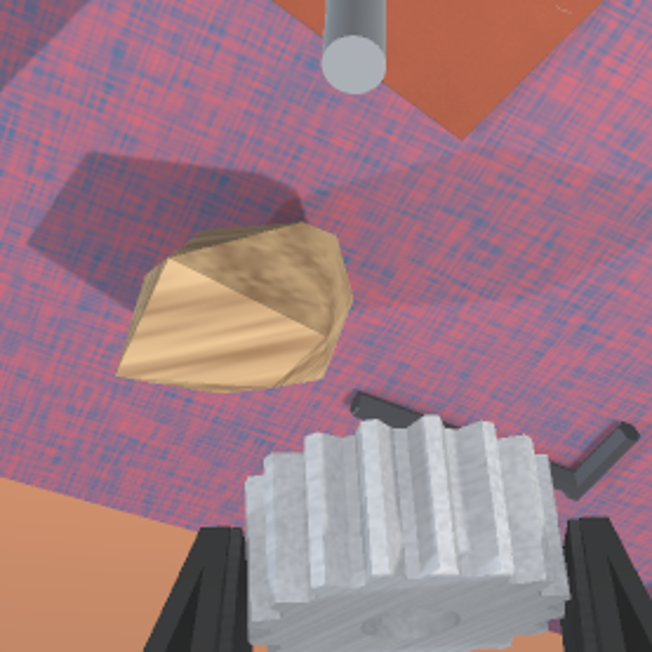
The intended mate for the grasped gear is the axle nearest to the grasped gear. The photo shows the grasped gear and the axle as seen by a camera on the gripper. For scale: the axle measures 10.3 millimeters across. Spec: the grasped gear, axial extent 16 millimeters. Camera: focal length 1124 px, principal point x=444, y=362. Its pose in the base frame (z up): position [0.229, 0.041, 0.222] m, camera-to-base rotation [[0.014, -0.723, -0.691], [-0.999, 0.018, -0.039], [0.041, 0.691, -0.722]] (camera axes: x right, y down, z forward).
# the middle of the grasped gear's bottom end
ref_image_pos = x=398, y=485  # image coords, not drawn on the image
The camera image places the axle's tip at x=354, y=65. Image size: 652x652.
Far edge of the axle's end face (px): x=354, y=93
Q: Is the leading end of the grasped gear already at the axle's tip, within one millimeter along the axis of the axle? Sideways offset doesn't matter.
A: No
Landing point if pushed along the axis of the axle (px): x=392, y=98
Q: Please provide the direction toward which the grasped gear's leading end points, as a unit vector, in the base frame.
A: [0.29, 0.07, -0.96]
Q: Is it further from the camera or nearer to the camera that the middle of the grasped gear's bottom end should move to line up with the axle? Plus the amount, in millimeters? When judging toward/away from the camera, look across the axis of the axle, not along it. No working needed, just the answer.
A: 6 mm nearer
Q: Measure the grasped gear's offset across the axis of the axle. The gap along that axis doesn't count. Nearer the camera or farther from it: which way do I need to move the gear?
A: Nearer the camera.
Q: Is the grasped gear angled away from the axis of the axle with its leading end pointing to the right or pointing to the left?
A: Left
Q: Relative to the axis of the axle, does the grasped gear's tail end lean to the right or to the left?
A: Right
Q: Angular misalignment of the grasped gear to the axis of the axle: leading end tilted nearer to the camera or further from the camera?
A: Nearer
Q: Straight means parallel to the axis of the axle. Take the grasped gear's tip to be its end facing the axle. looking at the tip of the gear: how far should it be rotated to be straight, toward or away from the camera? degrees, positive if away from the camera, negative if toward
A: +16°
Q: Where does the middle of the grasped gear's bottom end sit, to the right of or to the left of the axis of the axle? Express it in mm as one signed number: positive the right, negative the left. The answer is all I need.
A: 6
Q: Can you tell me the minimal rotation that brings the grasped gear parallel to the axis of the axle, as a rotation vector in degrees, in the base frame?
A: [-4, 17, 0]
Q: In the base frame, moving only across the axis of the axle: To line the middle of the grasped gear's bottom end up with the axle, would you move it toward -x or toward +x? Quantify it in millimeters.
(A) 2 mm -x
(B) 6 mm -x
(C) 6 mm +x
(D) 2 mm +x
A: C
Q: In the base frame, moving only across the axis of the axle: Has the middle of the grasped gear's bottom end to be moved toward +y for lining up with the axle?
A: Yes
